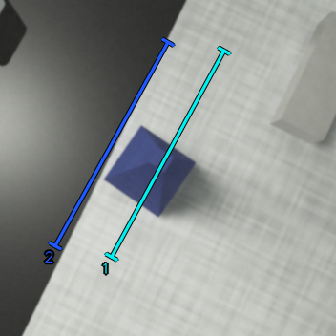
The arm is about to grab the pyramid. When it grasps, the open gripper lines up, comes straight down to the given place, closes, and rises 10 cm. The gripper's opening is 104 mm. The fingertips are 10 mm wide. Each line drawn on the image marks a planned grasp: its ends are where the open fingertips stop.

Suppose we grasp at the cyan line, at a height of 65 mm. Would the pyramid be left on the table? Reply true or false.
false
